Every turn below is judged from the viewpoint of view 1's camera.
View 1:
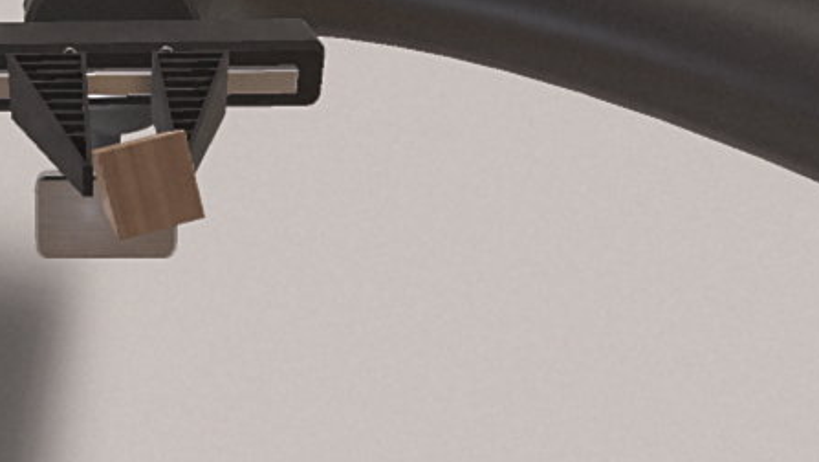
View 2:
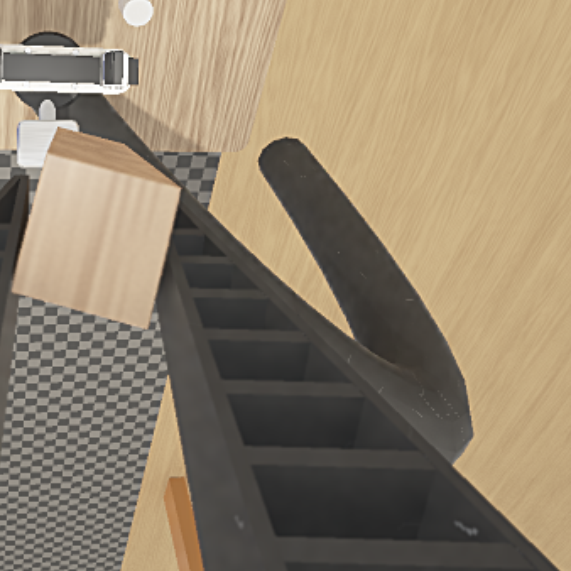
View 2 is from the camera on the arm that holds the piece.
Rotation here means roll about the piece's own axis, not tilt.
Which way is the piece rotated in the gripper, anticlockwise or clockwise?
Anticlockwise

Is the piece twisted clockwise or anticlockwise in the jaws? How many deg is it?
13° anticlockwise
